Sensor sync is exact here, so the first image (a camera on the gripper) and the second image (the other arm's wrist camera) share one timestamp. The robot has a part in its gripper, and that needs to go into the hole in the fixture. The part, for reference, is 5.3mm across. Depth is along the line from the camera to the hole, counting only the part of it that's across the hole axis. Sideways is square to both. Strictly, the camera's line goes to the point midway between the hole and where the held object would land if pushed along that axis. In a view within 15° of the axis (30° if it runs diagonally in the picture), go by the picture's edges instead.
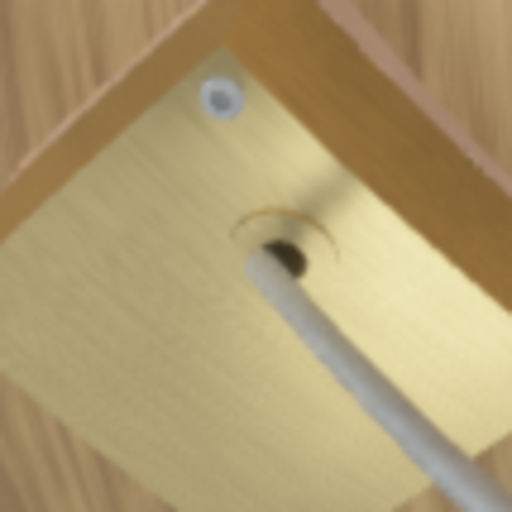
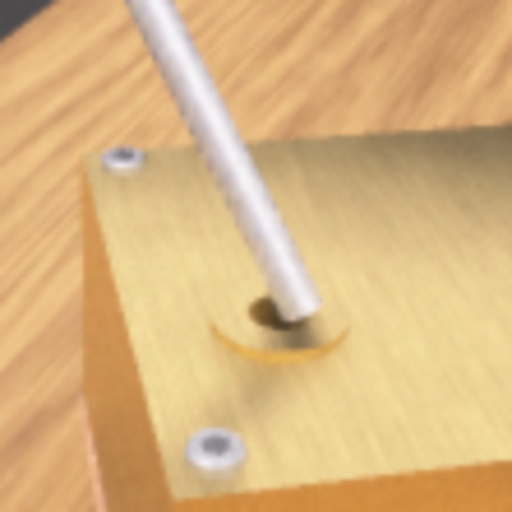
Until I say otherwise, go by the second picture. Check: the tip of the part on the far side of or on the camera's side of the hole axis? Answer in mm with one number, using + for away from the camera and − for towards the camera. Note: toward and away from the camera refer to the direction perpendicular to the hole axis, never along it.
-1.6
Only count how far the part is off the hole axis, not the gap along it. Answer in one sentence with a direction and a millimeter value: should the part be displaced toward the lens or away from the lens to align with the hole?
It should be displaced 1.6 mm away from the lens.
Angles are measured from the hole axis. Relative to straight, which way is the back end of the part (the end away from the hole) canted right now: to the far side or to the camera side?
Far side
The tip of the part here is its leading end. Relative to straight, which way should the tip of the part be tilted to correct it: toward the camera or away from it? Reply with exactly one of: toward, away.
away
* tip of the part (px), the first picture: x=260, y=265
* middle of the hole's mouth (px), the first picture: x=282, y=261
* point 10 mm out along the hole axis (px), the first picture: x=275, y=300
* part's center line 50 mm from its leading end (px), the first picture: x=442, y=460
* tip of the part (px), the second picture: x=303, y=310
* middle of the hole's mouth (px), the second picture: x=279, y=312
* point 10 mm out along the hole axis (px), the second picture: x=283, y=240
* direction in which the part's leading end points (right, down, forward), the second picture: [0.44, 0.89, 0.12]
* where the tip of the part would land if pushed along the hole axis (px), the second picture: x=302, y=321
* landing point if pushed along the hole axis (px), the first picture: x=261, y=259
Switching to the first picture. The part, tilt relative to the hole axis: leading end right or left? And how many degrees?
left, 30 degrees
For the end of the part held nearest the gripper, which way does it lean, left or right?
right
